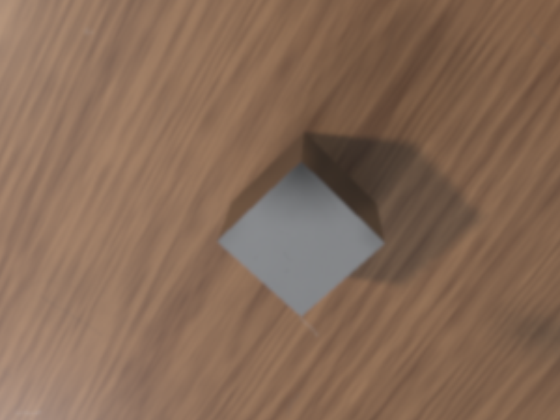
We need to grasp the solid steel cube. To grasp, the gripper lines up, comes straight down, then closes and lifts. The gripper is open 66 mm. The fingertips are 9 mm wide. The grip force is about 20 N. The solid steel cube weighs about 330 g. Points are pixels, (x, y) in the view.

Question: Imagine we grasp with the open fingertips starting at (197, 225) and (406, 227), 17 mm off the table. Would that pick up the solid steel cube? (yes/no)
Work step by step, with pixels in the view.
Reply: Way in: clear.
The fingers overlap it by 17 mm from their tips.
Width at the pads: 48 mm
Once gripped, the pads press on it head-on.
Weight: about 330 g
Center of mass: (302, 221), 2 mm horizontally from the middle of where it's gripped
The pads can hold that.
Answer: yes
